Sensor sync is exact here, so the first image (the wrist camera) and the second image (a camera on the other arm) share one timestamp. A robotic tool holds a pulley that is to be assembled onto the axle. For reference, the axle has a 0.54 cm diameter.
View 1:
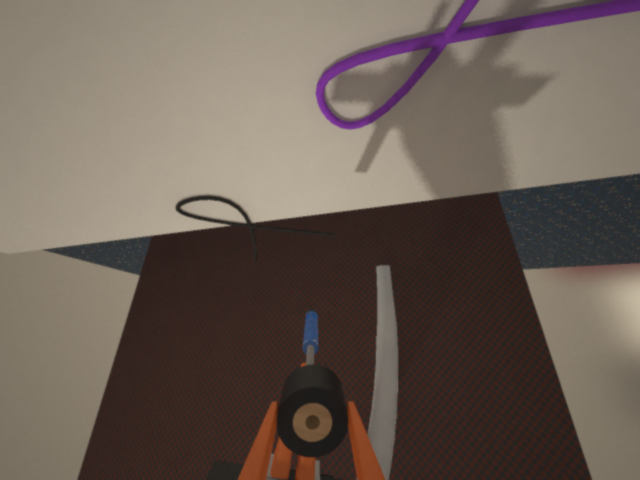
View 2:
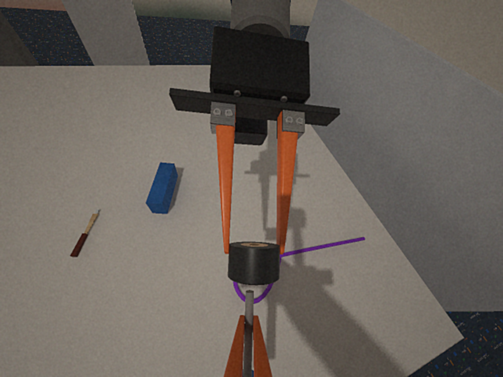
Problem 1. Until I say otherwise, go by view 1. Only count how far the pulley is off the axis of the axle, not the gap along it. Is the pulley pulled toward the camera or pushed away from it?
pulled
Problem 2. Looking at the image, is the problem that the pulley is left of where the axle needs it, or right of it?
It's right of it.
